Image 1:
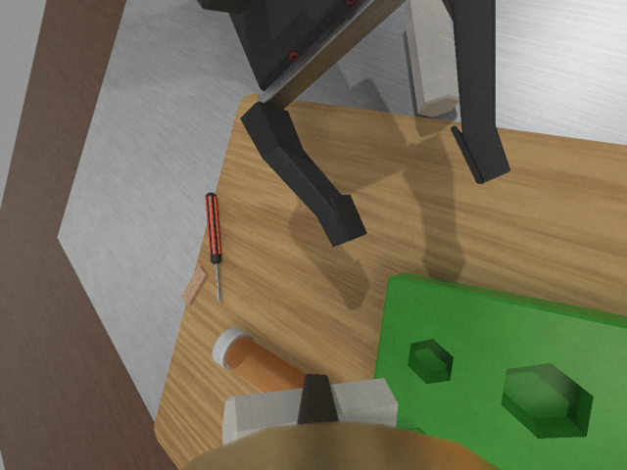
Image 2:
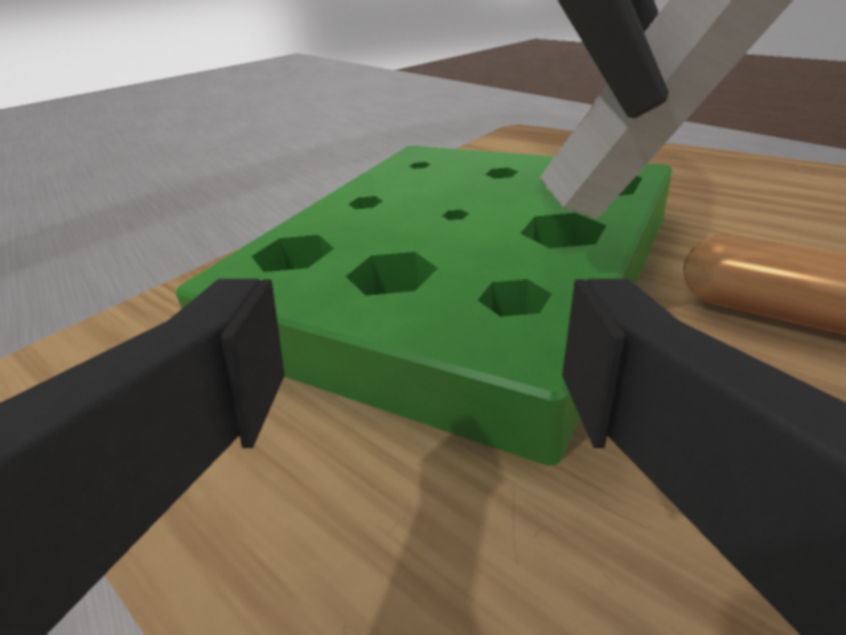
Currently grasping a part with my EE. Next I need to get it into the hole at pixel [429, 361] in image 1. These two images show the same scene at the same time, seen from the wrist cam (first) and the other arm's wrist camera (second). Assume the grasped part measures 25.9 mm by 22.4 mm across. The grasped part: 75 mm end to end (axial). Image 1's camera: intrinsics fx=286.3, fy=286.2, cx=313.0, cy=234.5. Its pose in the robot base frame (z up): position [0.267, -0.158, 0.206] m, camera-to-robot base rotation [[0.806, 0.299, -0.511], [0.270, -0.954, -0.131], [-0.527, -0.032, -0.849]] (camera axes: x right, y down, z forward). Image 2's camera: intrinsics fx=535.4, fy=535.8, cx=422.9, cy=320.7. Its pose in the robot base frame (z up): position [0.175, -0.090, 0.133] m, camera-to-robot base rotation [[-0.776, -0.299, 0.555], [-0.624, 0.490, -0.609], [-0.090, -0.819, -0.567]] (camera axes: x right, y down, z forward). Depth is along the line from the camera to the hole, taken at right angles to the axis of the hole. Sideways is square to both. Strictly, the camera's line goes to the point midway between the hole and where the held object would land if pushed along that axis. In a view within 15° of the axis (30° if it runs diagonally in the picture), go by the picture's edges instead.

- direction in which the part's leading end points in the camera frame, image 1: [0.90, 0.11, 0.42]
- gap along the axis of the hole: 35.2 mm
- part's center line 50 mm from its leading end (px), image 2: [686, 49]
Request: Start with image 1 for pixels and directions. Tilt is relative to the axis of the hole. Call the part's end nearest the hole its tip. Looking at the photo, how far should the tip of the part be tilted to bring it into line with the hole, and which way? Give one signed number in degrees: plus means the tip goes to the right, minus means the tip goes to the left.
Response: -31°
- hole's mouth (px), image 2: [514, 297]
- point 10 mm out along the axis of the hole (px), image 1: [426, 367]
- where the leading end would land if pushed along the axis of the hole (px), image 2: [565, 284]
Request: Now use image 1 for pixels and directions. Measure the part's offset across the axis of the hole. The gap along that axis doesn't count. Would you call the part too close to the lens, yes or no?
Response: No
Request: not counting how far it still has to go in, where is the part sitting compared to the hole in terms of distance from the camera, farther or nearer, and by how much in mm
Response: farther, 18.4 mm
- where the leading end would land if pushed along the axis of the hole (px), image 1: [401, 376]
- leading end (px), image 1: [382, 404]
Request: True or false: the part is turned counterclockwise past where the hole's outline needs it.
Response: True
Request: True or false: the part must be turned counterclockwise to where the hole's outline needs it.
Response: False
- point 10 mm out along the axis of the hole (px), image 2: [514, 272]
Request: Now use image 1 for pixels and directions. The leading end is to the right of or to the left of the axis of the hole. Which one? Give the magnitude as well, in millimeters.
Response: left, 8.2 mm
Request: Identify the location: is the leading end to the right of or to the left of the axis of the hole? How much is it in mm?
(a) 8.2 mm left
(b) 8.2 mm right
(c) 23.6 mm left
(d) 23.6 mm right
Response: a
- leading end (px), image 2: [571, 191]
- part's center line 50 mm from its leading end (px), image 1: [288, 420]
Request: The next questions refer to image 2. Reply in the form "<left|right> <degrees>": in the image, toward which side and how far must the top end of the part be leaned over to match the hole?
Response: left 31
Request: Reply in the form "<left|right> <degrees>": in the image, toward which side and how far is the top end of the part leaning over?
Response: right 31
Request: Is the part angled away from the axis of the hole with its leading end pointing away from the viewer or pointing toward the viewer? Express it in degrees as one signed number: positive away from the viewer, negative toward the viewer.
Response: 12
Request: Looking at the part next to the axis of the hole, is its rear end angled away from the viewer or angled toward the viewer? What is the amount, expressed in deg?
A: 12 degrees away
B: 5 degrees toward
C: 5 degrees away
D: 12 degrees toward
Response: D
